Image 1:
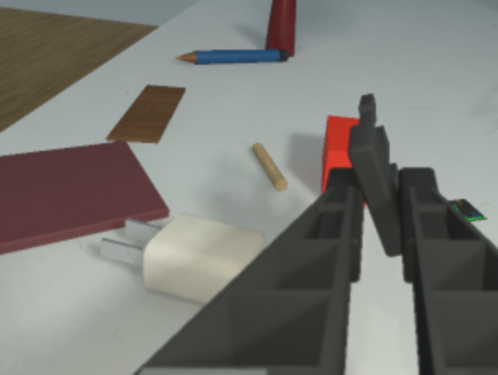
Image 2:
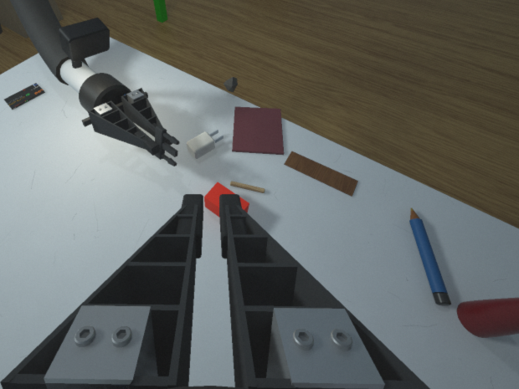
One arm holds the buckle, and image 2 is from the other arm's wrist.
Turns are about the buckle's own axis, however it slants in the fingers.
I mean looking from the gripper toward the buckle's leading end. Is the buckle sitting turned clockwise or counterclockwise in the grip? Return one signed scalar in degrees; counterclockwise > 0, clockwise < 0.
16
